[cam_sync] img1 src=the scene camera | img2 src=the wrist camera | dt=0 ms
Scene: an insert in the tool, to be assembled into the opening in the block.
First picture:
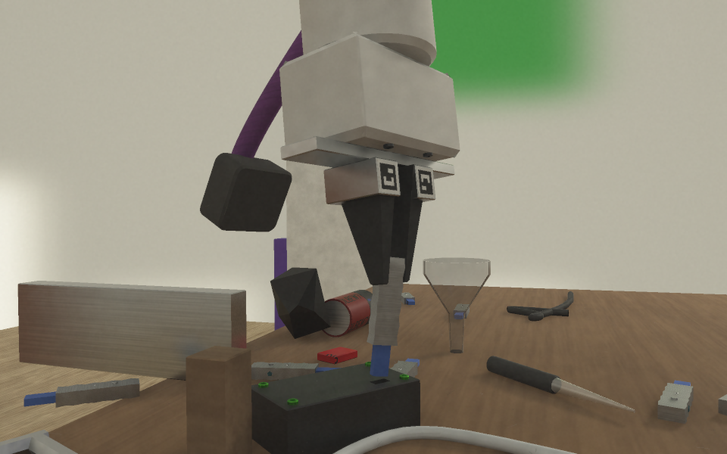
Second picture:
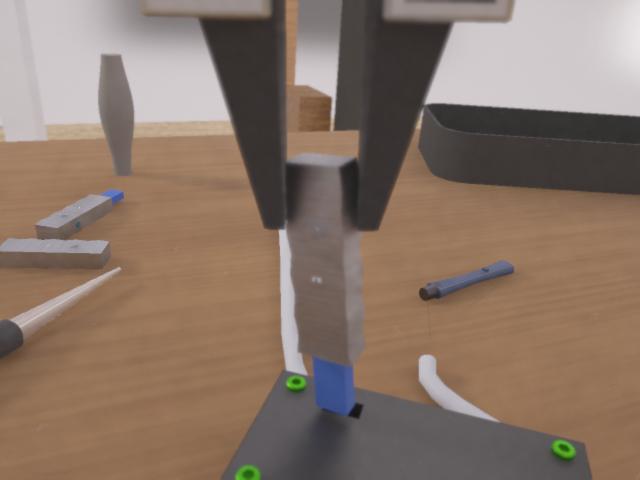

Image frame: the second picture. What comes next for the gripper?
Swing the insert's back end 7.1 deg to the right, pivoting on its bottom. Turn it 13.2 deg anticlockwise, as seen from its back end. Shift the insert 1.8 mm to the right and 2.3 mm further from the camera. Then slide it straight in.

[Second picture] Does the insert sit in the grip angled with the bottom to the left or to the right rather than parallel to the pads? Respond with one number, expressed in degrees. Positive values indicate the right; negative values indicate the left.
4.6

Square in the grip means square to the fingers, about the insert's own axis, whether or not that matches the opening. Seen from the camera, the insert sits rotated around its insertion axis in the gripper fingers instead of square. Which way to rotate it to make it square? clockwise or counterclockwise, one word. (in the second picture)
counterclockwise

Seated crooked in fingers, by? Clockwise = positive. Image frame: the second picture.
+29.7°
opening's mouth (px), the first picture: (379, 381)
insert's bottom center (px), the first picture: (378, 375)
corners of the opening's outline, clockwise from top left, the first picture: (369, 381), (384, 378), (390, 381), (375, 384)
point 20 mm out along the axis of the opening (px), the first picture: (379, 340)
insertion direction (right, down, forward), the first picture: [0.01, 1.00, 0.03]
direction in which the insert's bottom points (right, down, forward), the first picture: [-0.10, 0.99, -0.04]
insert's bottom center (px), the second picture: (335, 405)
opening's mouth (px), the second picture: (342, 407)
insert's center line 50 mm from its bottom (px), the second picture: (322, 200)
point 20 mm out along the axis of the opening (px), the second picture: (349, 337)
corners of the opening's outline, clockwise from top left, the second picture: (327, 395), (364, 404), (359, 419), (321, 409)
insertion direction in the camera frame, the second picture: [-0.06, 0.91, 0.42]
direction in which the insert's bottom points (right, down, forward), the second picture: [0.06, 0.92, 0.38]
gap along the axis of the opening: 2.1 mm
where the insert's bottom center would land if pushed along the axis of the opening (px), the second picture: (334, 413)
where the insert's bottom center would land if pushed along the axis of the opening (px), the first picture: (378, 379)
